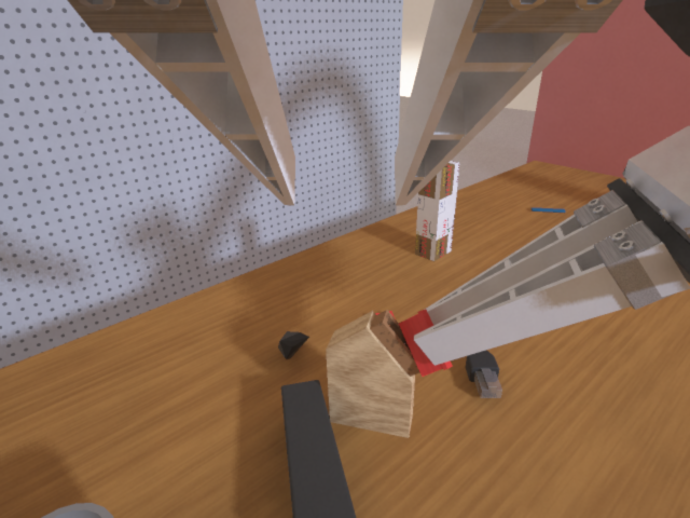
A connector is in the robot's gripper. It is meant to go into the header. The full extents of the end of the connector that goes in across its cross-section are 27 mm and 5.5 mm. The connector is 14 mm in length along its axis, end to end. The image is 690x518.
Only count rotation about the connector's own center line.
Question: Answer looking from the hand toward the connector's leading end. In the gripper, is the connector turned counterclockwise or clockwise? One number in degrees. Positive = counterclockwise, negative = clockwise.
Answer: -32
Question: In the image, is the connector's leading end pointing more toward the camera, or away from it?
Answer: Away
